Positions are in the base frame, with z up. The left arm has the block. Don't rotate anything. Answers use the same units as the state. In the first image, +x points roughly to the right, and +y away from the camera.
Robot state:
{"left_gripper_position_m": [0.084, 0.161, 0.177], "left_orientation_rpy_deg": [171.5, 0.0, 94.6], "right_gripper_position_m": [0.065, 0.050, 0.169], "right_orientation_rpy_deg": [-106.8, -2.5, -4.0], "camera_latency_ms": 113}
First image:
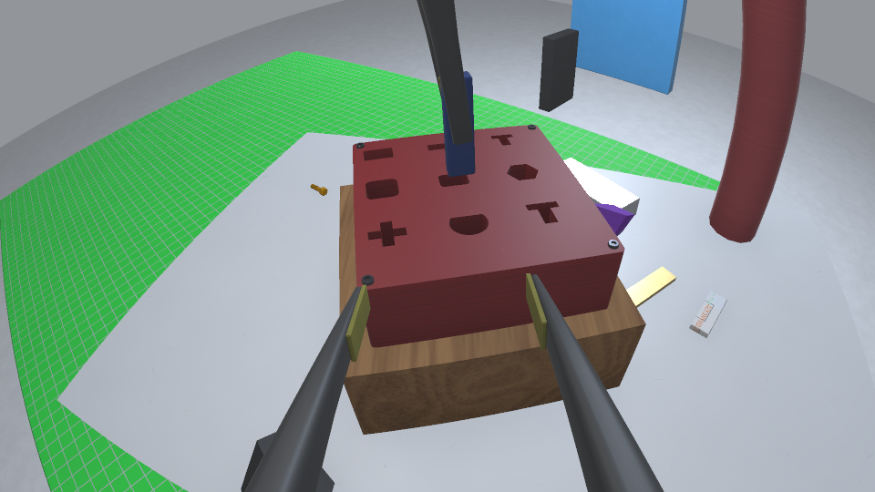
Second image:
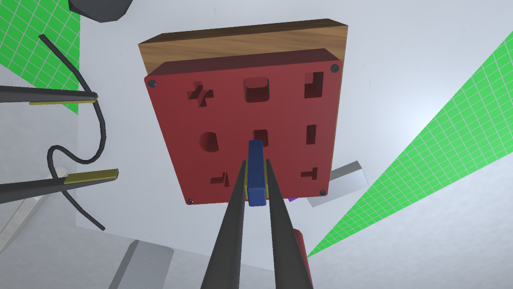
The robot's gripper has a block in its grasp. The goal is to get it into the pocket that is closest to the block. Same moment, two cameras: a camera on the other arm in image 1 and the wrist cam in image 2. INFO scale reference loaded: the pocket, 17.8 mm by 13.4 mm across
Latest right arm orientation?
[-106.8, -2.5, -4.0]

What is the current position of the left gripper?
[0.084, 0.161, 0.177]
